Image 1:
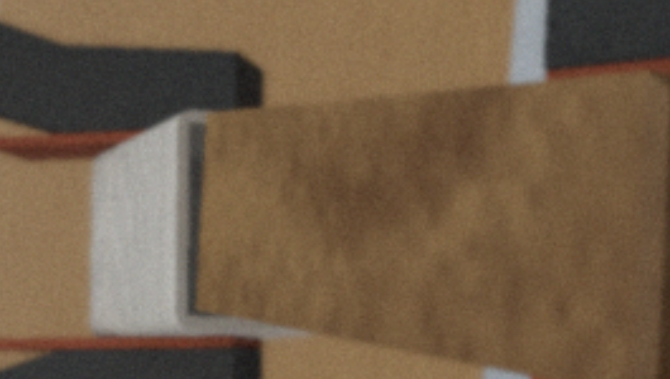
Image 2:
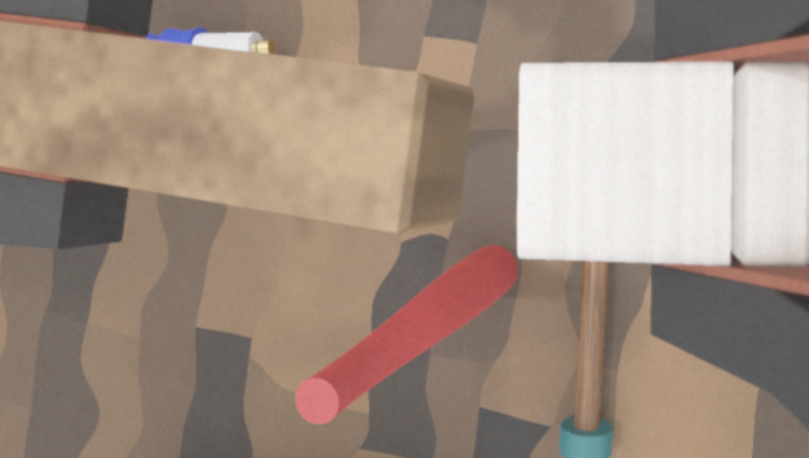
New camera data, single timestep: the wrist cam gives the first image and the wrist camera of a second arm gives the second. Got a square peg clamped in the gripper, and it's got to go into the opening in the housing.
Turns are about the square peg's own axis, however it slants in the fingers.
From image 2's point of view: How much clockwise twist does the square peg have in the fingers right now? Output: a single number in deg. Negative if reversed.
0
